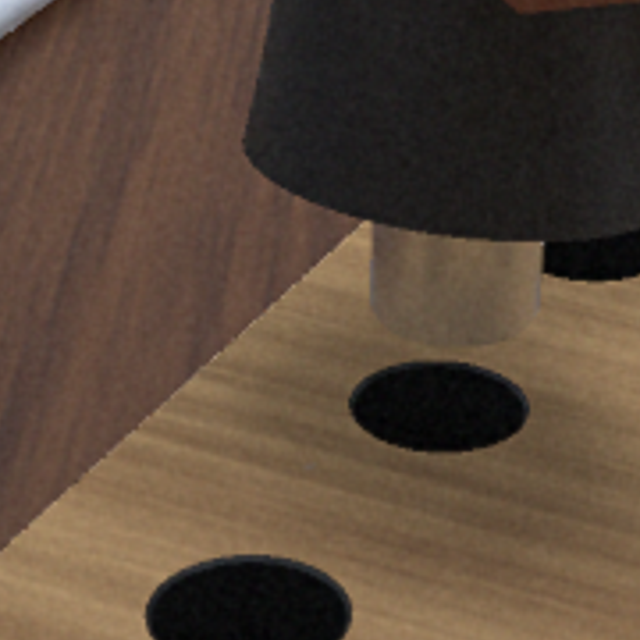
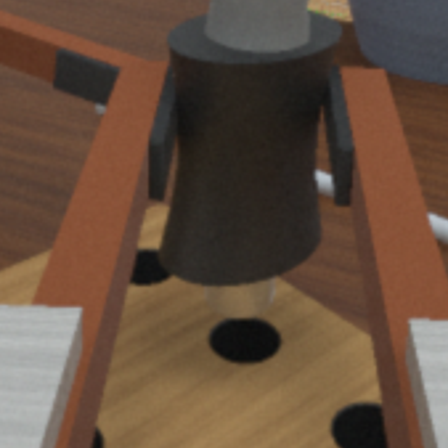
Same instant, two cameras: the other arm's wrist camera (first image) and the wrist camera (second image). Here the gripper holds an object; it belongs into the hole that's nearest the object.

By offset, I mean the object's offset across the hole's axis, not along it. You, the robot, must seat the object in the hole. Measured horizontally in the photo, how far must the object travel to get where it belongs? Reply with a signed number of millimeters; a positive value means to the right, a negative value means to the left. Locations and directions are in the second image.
+1.5 mm
